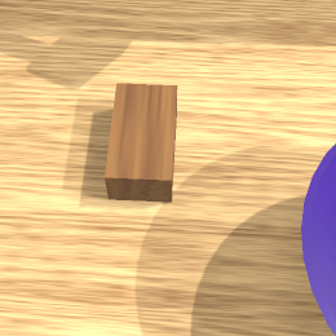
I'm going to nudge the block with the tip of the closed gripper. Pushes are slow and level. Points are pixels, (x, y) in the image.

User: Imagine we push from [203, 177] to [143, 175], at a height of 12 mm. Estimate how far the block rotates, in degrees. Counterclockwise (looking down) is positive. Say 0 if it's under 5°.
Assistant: -35
